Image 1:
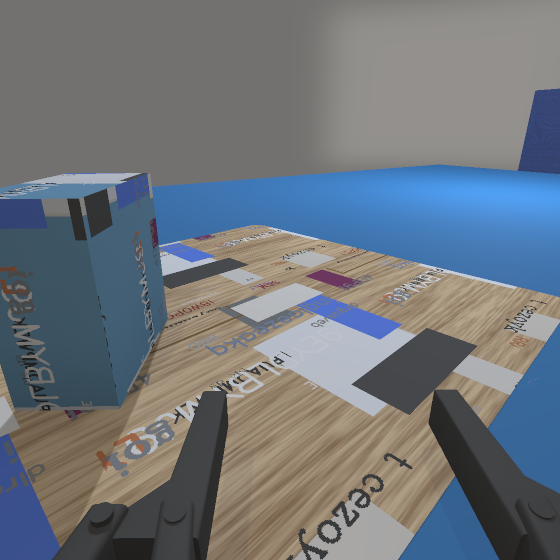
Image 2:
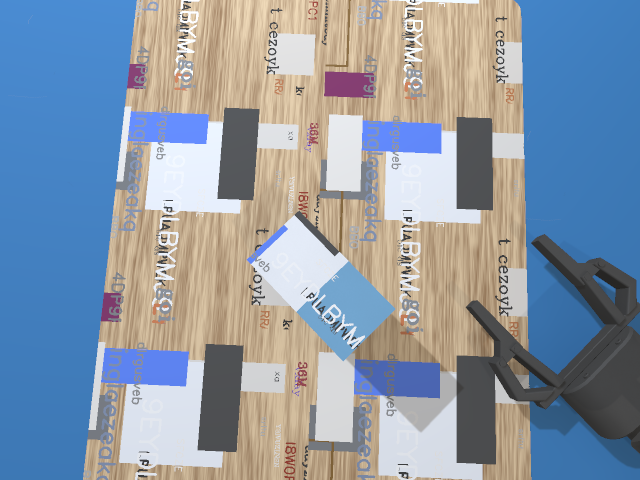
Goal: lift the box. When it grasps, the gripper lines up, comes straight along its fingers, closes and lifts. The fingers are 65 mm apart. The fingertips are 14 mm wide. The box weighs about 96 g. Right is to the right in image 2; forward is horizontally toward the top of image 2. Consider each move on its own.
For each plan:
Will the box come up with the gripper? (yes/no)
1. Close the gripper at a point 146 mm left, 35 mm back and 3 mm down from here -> no
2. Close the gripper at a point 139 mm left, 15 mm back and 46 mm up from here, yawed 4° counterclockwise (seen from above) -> yes
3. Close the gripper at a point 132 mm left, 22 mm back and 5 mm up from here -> yes
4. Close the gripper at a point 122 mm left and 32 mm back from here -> yes
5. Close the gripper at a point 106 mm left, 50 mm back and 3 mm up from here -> no
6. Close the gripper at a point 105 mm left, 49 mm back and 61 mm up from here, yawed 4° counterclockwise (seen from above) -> no
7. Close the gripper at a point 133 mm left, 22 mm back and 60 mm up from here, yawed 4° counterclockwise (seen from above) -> yes
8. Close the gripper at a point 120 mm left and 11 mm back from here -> no
